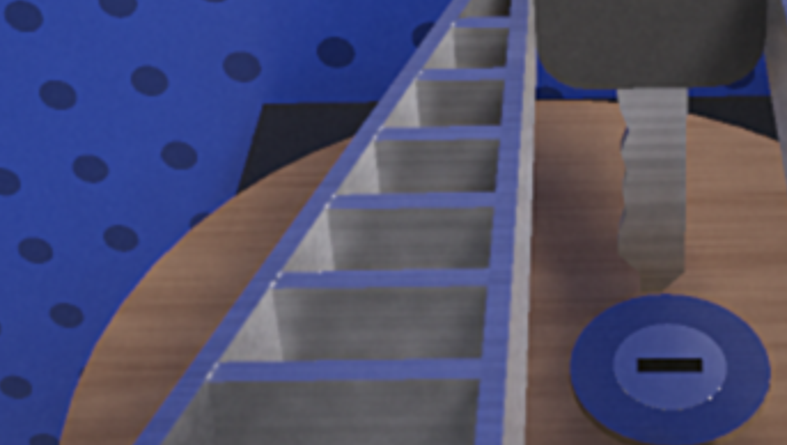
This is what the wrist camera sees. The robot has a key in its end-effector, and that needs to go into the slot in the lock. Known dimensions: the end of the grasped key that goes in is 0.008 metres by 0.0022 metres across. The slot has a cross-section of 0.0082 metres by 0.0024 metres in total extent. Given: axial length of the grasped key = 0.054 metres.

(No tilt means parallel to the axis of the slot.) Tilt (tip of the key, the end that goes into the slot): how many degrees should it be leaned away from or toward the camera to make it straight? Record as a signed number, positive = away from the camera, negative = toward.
3.7°
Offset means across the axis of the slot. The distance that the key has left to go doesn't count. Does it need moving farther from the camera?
Yes.
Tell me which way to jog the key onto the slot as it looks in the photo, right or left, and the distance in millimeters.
Right, 2.5 millimeters
